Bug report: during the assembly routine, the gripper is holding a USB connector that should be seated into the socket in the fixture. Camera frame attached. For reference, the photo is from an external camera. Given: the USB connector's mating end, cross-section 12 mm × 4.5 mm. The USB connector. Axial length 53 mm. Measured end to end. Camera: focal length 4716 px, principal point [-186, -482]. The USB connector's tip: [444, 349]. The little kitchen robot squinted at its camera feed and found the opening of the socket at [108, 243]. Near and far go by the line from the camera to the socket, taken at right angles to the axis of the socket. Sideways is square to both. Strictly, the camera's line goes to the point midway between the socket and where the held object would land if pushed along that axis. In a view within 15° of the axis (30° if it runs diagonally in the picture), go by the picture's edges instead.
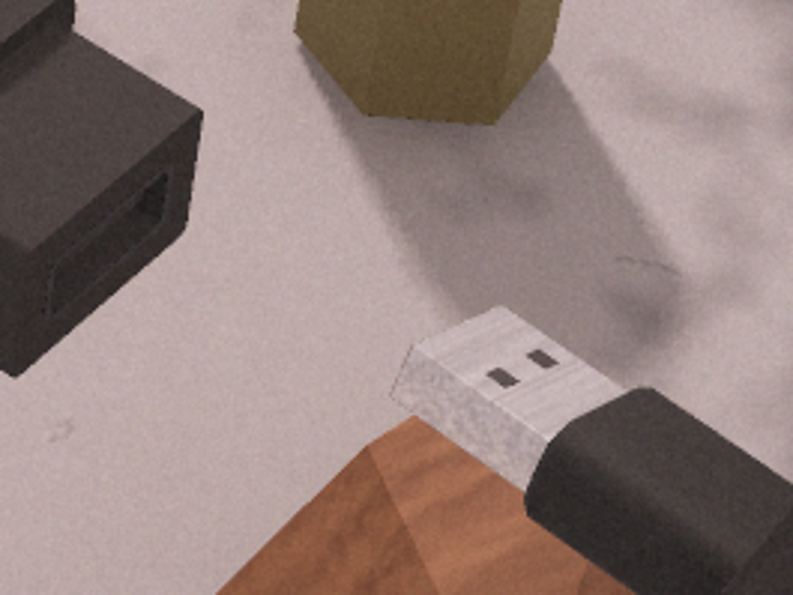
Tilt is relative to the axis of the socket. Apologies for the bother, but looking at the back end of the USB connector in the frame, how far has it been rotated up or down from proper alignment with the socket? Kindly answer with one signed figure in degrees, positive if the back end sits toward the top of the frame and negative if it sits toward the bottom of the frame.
-3°
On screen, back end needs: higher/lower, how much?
Higher, 3°
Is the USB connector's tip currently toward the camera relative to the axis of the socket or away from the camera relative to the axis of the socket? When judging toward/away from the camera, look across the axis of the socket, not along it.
away
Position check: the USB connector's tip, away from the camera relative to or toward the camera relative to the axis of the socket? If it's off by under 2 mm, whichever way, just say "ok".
away
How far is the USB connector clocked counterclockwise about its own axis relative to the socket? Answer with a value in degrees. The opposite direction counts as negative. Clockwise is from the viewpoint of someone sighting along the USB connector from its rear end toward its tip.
-20
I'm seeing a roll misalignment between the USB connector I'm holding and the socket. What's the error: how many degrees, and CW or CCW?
20° CW
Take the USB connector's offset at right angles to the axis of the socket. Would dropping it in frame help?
Yes
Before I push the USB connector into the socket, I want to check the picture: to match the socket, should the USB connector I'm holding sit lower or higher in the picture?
lower
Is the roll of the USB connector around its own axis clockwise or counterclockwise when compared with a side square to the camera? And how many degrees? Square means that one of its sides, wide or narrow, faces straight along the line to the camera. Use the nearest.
30° counterclockwise
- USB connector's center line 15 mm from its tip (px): [620, 472]
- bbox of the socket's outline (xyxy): [48, 169, 168, 318]
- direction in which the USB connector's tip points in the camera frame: [-0.72, -0.46, 0.52]
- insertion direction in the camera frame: [-0.76, -0.43, 0.49]
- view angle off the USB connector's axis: 70°
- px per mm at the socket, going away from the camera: 5.5
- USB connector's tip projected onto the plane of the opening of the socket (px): [196, 194]
